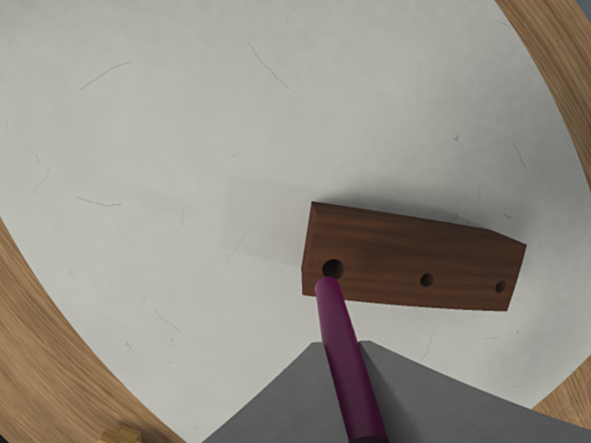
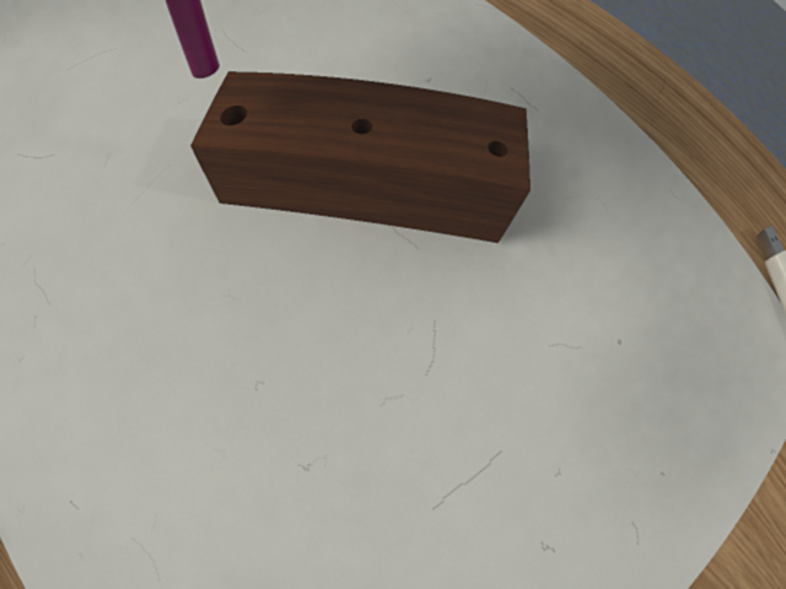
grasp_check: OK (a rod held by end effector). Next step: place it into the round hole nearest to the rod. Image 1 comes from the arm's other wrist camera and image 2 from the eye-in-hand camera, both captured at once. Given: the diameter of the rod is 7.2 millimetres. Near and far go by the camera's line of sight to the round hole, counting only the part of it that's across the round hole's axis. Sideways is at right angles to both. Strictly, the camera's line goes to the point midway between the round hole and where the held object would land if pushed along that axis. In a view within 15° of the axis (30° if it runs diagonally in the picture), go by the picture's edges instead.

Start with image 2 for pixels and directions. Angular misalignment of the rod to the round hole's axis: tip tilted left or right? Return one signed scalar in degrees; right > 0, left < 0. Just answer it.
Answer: 0.1

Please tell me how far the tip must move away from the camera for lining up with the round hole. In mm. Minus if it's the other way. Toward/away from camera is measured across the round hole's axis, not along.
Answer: -2
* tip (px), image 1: (327, 288)
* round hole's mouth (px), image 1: (333, 269)
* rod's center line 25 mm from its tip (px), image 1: (337, 331)
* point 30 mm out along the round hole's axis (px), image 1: (345, 308)
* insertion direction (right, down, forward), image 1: [0.00, -0.19, 0.98]
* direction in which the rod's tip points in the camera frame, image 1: [0.00, -0.19, 0.98]
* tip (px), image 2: (205, 69)
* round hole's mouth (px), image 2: (233, 115)
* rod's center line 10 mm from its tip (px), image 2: (194, 37)
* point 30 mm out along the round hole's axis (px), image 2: (206, 26)
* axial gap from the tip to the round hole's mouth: 17 mm
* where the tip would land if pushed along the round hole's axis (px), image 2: (221, 115)
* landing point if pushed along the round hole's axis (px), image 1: (322, 268)
